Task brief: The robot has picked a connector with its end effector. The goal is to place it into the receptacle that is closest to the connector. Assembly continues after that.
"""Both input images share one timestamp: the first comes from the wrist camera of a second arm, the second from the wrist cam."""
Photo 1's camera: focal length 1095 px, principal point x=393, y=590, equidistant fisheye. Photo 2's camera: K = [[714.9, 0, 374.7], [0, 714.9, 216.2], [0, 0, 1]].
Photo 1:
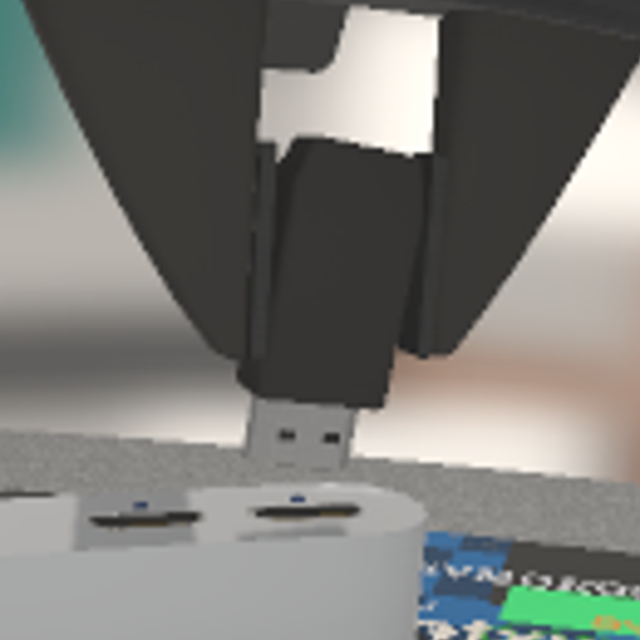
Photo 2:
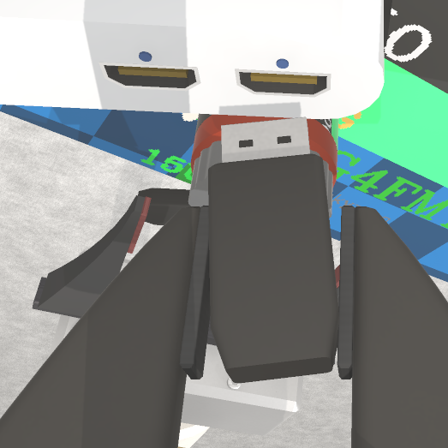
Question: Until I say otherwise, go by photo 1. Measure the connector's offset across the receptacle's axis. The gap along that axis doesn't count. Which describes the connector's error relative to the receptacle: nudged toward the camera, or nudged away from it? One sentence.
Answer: It's nudged toward the camera.
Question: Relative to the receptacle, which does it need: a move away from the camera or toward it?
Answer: away
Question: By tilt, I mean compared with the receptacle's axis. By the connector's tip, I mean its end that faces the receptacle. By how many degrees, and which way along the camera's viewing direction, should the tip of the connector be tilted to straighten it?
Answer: 1.8° away from the camera
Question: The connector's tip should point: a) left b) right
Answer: b
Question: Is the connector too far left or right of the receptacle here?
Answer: left
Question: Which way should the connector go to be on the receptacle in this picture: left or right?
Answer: right
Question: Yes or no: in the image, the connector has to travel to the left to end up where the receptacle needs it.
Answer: No
